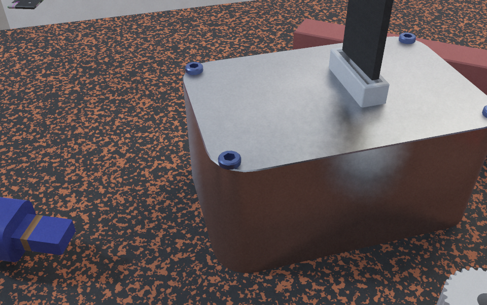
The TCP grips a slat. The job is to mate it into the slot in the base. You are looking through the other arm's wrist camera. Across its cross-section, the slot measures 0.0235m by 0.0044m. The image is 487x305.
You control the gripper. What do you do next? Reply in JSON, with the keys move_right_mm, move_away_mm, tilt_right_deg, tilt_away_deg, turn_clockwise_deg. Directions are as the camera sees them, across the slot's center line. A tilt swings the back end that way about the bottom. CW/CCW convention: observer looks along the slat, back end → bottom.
{"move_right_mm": -0.3, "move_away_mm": 2.2, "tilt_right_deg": 0, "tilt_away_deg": 0, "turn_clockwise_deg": 2}

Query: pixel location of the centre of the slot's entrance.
[358, 65]

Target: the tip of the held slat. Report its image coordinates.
[359, 64]

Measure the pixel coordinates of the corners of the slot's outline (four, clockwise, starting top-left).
[338, 50], [350, 48], [380, 81], [368, 83]

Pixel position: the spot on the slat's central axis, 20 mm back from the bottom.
[368, 7]

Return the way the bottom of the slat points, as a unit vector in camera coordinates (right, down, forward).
[0.01, 0.78, 0.63]

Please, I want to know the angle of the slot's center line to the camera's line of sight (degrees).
61.5 degrees

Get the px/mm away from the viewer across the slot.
1.4

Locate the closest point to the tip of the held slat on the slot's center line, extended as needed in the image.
[359, 61]

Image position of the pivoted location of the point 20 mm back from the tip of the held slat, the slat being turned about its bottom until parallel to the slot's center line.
[368, 7]

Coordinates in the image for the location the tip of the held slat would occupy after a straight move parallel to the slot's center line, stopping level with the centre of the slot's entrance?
[358, 68]
